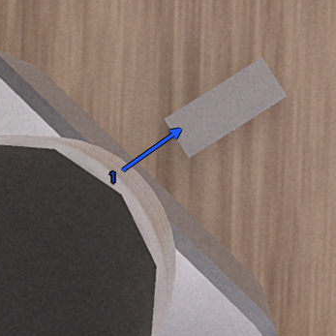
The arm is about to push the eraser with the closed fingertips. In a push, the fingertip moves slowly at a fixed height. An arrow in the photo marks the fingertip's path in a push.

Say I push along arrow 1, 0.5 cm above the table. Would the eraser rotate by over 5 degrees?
No
